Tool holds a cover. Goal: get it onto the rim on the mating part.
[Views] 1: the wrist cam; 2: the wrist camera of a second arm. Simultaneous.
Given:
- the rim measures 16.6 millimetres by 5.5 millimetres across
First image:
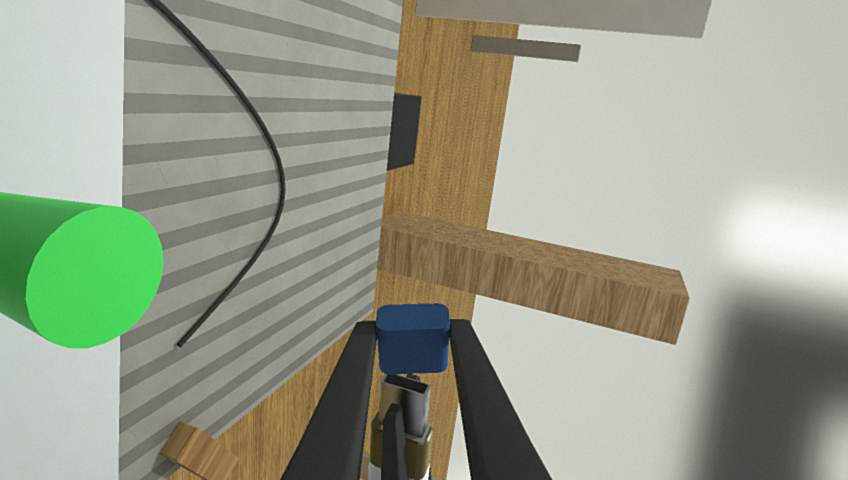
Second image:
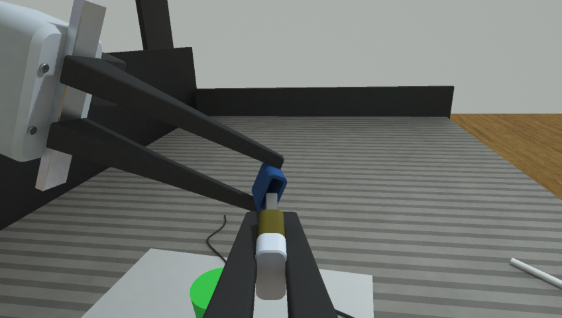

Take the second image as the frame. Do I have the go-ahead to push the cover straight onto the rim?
Not yet. Tilt the cover's rear end 10° to the right, pivoting on its leading end. Turn it 22° clockwise, as seen from its rear end. Move the cover 0.20 cm away from the viewer. Then push it straight on.

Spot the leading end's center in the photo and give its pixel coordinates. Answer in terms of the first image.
(413, 360)

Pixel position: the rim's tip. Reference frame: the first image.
(405, 383)

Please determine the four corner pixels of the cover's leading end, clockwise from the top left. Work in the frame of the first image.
(379, 349), (445, 346), (448, 373), (379, 375)

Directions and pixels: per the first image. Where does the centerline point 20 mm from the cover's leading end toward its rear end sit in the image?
(412, 316)

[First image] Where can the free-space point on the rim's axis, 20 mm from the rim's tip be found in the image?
(409, 335)

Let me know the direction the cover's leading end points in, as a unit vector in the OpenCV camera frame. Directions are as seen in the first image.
[0.00, 0.81, 0.59]

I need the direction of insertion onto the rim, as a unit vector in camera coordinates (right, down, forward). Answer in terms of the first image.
[-0.08, 0.89, 0.45]

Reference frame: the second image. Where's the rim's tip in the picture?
(271, 208)

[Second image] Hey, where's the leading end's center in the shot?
(271, 194)

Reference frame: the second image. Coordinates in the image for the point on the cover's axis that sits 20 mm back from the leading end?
(265, 179)

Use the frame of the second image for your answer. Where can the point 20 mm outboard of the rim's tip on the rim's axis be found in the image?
(271, 189)

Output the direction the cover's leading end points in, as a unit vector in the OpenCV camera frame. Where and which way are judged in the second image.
[0.19, 0.34, -0.92]

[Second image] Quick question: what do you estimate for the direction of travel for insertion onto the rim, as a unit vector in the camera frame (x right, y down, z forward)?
[0.02, 0.36, -0.93]

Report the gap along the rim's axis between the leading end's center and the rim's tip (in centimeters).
1.04 cm

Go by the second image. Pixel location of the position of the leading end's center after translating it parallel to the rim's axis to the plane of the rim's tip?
(271, 204)

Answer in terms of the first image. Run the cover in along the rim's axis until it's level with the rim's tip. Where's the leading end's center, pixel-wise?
(411, 385)
